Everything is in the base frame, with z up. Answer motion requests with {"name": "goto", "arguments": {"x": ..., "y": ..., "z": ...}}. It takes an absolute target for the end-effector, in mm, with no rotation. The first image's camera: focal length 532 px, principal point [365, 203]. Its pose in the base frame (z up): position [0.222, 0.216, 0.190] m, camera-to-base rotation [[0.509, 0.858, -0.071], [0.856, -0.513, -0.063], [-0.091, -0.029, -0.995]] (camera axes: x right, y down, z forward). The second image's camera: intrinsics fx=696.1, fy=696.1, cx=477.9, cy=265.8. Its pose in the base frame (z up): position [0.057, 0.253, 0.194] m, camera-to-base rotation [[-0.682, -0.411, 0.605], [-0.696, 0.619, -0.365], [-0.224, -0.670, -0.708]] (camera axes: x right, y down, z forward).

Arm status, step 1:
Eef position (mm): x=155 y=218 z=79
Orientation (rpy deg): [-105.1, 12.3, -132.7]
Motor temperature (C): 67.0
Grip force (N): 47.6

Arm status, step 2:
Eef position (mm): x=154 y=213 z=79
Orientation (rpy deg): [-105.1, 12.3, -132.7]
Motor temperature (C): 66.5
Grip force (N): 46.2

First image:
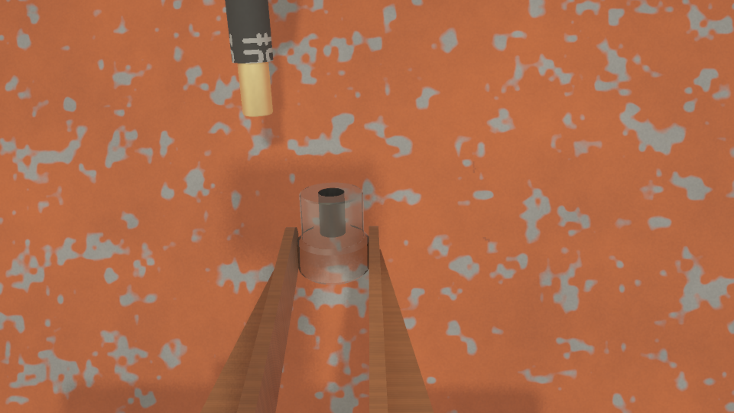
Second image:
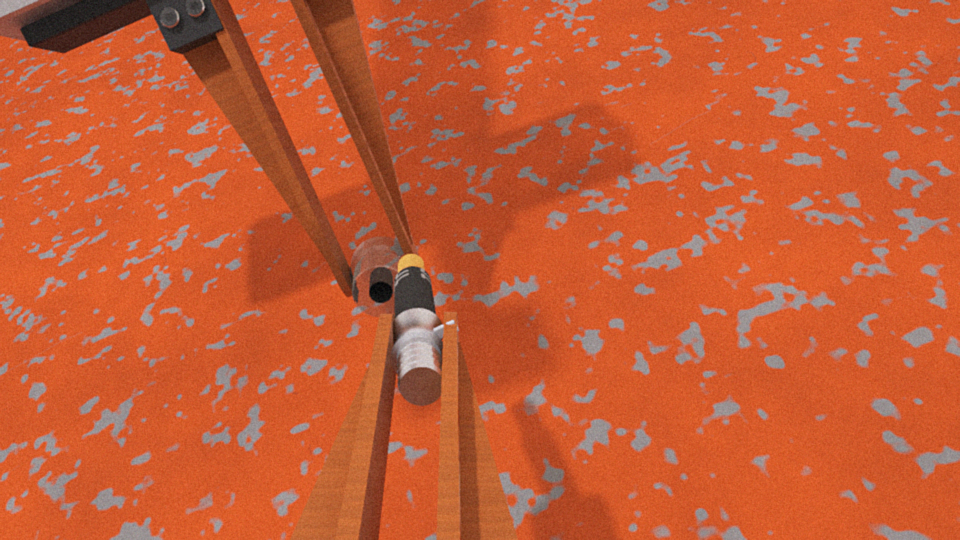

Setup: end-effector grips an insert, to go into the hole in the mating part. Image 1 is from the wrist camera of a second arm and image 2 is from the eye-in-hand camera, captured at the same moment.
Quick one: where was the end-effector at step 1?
x=155 y=218 z=79

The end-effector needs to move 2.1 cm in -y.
{"name": "goto", "arguments": {"x": 154, "y": 192, "z": 79}}

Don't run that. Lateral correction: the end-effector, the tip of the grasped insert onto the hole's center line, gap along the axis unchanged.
{"name": "goto", "arguments": {"x": 157, "y": 228, "z": 65}}
